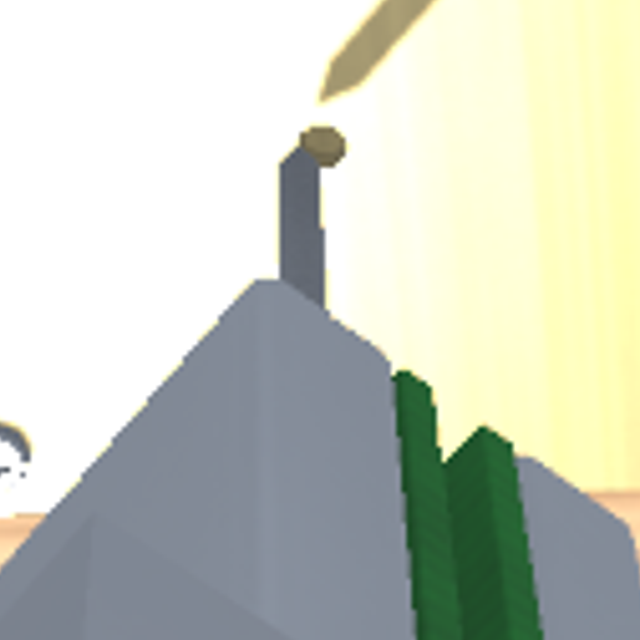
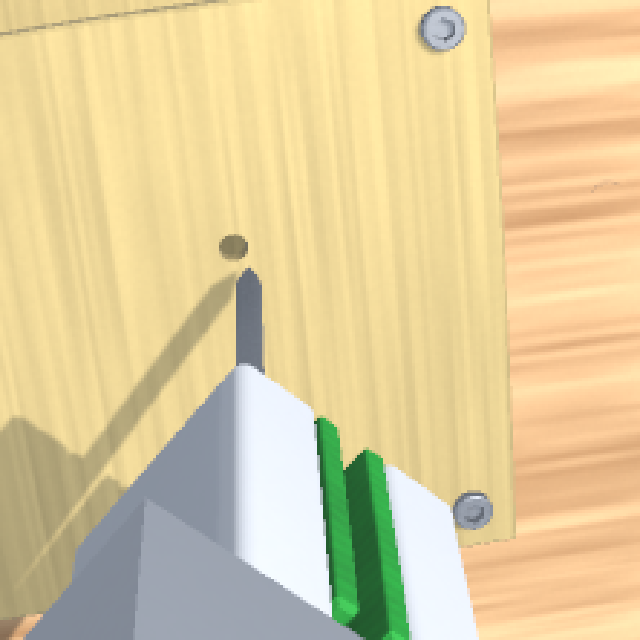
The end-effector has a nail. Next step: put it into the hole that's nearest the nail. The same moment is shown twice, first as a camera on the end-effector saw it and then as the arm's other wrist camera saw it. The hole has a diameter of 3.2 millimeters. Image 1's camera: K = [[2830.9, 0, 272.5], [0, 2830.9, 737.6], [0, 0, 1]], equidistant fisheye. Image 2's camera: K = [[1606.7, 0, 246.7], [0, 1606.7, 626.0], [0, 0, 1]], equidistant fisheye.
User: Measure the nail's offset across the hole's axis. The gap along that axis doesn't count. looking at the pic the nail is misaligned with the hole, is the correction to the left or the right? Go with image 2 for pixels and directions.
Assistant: to the left

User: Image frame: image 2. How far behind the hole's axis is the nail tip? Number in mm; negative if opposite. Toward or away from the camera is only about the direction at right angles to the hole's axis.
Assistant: 1.7

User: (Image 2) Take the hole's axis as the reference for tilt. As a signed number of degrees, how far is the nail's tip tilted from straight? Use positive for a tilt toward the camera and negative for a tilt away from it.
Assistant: +3°
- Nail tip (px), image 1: (296, 147)
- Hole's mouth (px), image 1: (321, 146)
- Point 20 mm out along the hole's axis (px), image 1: (293, 308)
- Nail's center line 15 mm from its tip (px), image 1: (301, 247)
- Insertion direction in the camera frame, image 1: [0.10, -0.63, 0.77]
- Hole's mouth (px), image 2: (233, 247)
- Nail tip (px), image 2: (248, 268)
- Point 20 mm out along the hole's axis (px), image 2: (255, 316)
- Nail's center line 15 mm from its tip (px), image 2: (249, 333)
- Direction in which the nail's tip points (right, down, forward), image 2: [-0.01, -0.62, 0.79]
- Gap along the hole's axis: 3.0 mm
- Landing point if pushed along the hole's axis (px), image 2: (245, 259)
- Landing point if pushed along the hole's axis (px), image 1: (301, 125)

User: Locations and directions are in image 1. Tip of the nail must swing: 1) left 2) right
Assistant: 2
